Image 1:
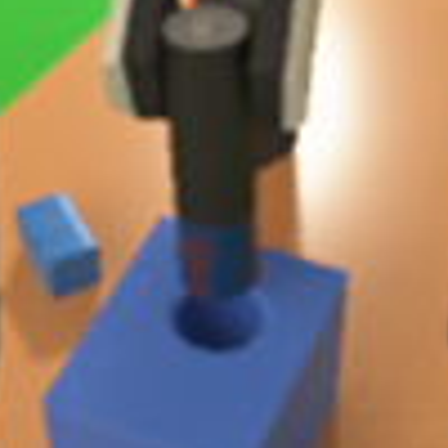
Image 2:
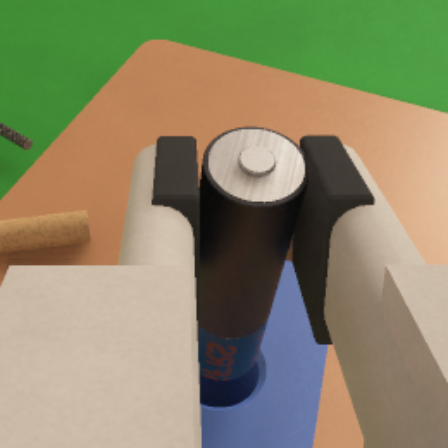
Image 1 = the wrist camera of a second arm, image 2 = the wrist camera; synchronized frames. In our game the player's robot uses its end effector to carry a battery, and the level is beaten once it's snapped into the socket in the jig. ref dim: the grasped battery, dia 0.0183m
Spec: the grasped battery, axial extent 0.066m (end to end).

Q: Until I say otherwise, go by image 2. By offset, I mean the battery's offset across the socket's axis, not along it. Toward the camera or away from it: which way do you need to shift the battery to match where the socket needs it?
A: Away
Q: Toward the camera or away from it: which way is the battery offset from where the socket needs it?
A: Toward
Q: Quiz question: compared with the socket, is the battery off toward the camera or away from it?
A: Toward it
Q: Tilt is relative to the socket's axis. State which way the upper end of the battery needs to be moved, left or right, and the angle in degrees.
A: Left, 4 degrees
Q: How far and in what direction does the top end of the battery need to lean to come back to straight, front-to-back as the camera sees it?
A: 6° away from the camera
